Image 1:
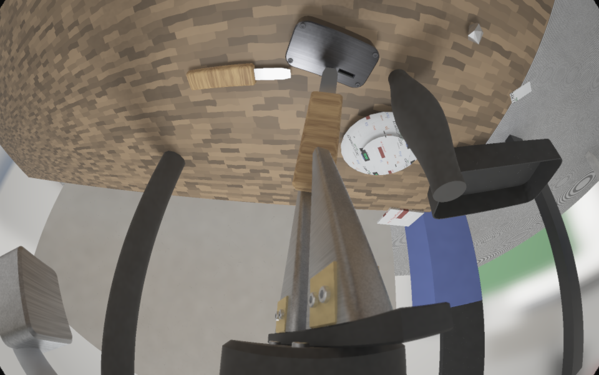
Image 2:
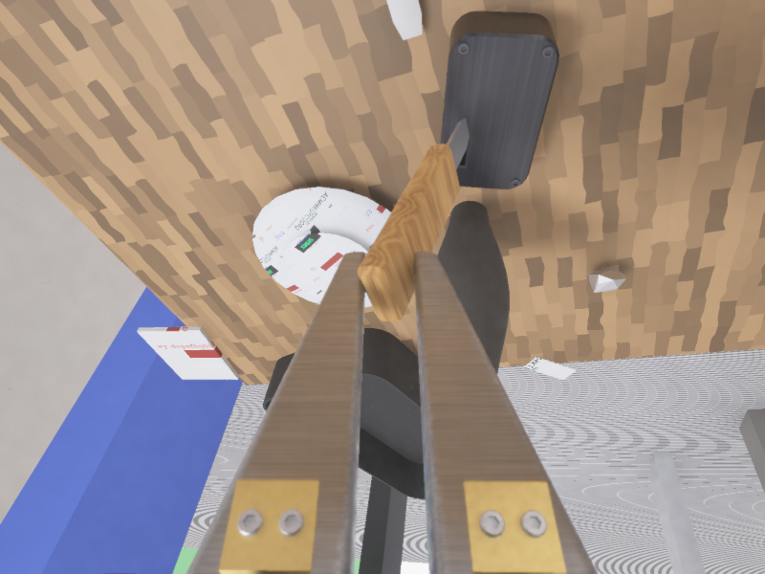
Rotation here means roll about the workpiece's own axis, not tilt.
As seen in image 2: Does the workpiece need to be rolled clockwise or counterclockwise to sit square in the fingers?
Clockwise
